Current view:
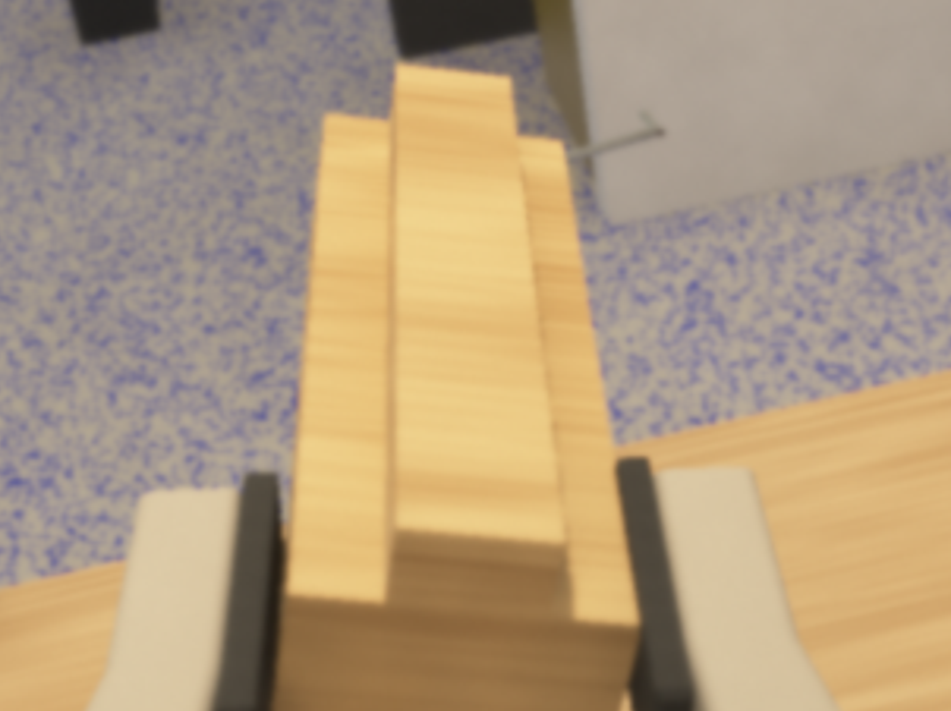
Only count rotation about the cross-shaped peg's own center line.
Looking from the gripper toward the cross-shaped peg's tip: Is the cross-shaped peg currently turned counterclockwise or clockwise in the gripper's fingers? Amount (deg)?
clockwise, 10 degrees
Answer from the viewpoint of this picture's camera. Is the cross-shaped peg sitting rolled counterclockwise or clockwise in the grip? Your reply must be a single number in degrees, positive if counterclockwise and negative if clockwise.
-10
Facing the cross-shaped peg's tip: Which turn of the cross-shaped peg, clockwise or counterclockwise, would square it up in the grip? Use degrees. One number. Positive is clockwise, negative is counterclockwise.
10
